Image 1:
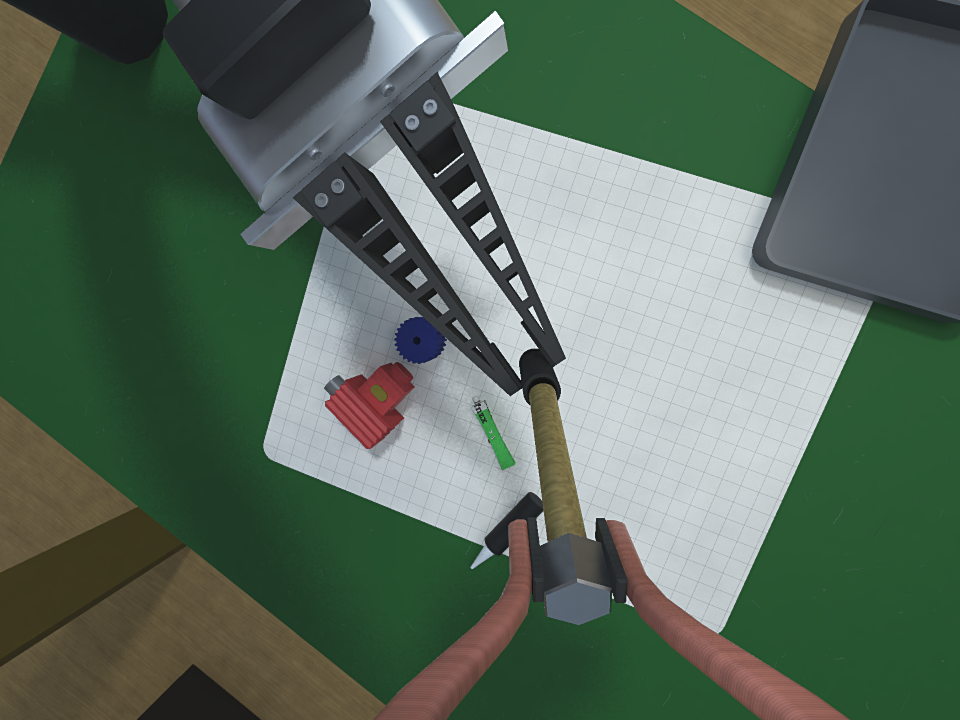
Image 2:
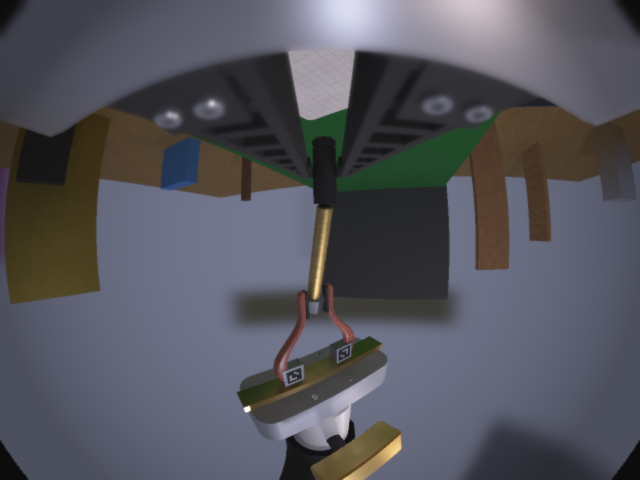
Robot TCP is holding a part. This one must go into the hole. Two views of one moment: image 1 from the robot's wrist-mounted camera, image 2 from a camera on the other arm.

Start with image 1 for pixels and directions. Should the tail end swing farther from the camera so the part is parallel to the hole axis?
No
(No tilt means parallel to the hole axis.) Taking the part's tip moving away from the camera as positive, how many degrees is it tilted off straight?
-15°
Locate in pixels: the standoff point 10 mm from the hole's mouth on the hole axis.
(544, 401)
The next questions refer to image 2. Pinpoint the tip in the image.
(325, 205)
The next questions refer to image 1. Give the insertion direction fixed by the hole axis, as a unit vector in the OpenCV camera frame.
[0.04, -0.25, 0.97]
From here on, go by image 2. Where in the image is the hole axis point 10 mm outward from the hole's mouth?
(325, 221)
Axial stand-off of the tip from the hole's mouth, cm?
0.1 cm
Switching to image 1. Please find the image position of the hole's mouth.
(541, 391)
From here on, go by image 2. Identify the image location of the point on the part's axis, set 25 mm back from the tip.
(319, 245)
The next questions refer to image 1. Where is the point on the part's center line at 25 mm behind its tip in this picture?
(550, 441)
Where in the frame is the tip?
(542, 392)
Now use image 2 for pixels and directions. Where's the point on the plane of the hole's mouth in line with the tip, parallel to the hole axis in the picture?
(325, 203)
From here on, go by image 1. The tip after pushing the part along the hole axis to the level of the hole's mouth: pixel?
(541, 391)
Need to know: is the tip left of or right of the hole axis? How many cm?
0.0 cm
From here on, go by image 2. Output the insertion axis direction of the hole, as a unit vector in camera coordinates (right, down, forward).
[-0.02, -0.98, -0.21]
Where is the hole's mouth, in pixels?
(325, 203)
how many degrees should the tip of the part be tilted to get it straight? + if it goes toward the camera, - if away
-13°
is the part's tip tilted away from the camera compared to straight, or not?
no
